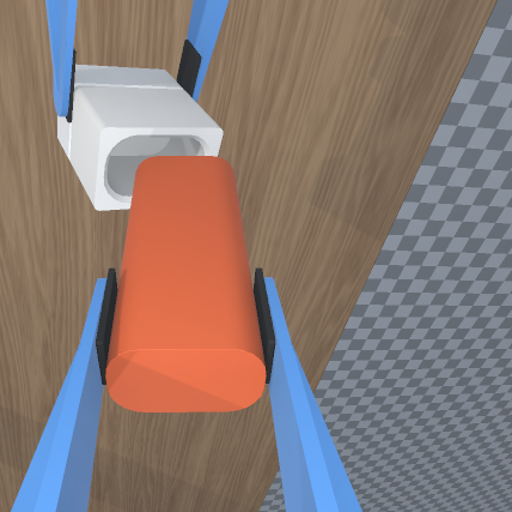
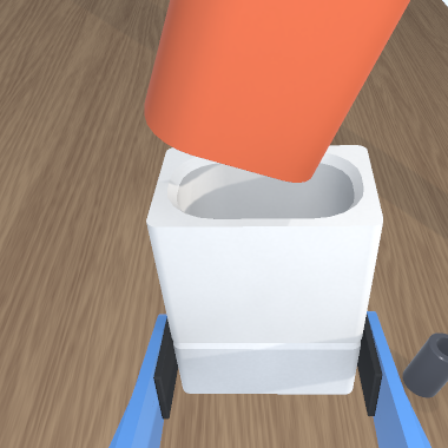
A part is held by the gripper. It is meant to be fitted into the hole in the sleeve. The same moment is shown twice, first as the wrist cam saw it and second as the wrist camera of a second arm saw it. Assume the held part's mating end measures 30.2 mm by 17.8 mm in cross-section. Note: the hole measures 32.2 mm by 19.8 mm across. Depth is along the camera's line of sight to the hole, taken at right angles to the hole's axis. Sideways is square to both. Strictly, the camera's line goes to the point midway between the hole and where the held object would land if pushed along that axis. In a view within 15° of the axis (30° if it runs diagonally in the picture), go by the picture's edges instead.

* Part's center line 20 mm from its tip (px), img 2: (282, 14)
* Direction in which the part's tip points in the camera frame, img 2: [-0.39, 0.58, 0.71]

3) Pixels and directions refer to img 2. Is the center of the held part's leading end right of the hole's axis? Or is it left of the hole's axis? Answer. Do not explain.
Left

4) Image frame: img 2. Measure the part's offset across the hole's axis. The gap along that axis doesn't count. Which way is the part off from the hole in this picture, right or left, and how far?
Left, 5 mm
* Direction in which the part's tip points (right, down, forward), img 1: [-0.02, -0.66, 0.75]
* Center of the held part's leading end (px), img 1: (185, 183)
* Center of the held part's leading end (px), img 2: (233, 137)
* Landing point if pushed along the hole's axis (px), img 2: (235, 182)

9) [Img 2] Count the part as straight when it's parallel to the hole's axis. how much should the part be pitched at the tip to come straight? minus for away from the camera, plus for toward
+3°

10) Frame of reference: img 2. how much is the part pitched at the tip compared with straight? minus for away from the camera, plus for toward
-3°
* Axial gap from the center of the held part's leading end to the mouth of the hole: 8 mm

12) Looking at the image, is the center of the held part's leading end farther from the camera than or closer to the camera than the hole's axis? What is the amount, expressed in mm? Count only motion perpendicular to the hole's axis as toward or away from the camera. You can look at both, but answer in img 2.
0 mm

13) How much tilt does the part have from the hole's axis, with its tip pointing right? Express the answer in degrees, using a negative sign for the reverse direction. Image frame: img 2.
-24

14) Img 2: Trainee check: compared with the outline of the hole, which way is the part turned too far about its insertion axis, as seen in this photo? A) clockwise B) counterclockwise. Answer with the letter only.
B

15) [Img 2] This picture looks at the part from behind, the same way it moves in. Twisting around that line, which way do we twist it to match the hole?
Clockwise.
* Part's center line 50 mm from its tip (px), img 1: (185, 284)
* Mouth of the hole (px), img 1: (159, 169)
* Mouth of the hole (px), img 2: (265, 182)
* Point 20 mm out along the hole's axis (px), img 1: (184, 205)
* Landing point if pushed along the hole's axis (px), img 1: (174, 169)

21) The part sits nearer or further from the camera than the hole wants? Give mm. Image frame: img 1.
Further, 4 mm.

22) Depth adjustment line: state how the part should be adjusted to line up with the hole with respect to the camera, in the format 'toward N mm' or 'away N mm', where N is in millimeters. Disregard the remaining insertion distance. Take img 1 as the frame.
toward 4 mm
